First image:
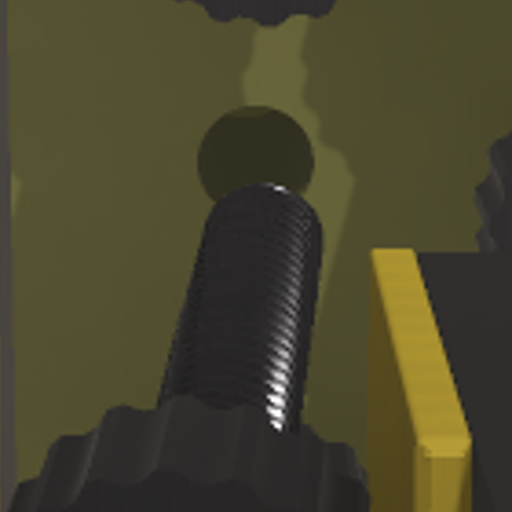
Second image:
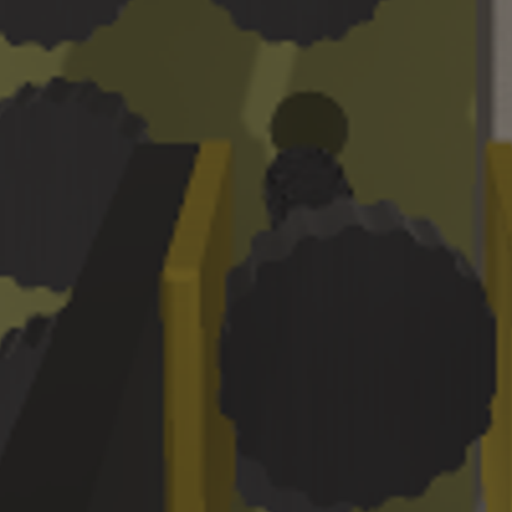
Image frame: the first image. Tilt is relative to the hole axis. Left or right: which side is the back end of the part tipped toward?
Left

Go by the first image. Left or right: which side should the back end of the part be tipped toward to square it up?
Right

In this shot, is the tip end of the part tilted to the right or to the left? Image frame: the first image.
It's tilted to the right.

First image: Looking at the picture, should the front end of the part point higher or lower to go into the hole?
lower
